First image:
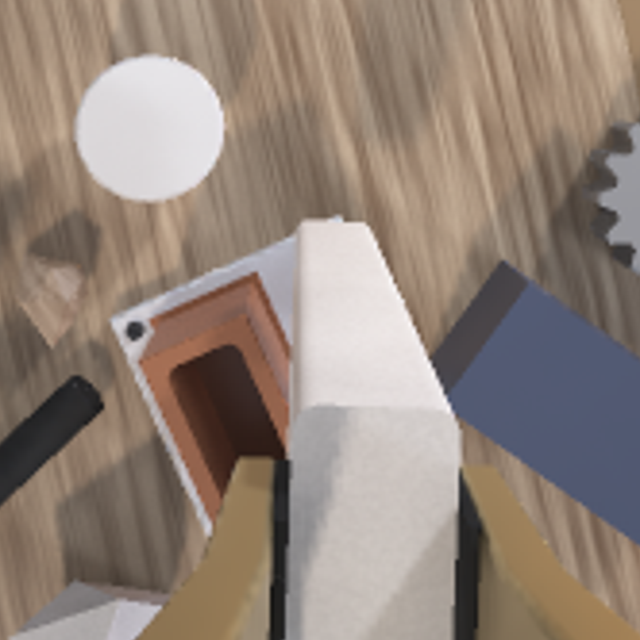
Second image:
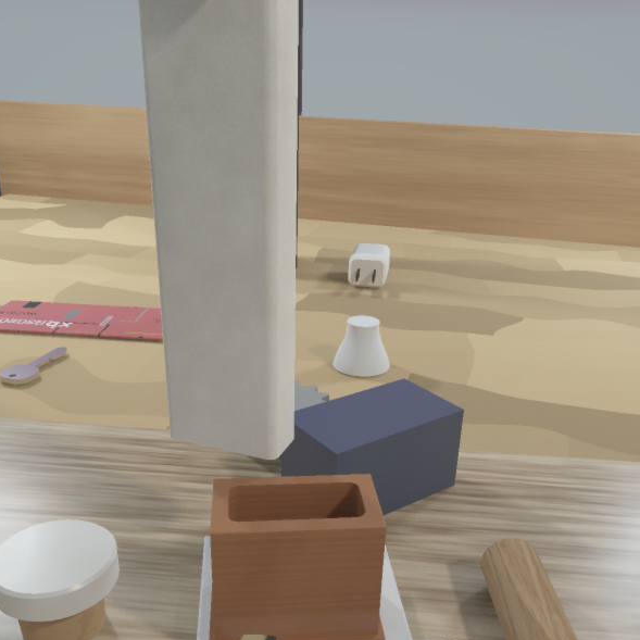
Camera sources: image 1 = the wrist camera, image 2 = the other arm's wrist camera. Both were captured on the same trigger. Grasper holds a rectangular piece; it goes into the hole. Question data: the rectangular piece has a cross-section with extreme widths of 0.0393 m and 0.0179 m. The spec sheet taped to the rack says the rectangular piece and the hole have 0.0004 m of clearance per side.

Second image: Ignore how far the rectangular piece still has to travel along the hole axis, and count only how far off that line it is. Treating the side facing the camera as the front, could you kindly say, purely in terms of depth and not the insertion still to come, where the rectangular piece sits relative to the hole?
Behind it
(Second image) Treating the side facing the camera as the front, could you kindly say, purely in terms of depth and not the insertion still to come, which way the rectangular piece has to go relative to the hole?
Toward the front
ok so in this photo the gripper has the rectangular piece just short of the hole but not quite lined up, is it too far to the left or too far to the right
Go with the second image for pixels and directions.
too far to the left
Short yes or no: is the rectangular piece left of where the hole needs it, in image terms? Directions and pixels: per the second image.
Yes
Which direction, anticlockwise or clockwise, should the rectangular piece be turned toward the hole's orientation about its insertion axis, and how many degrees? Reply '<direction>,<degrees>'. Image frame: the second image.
anticlockwise,26
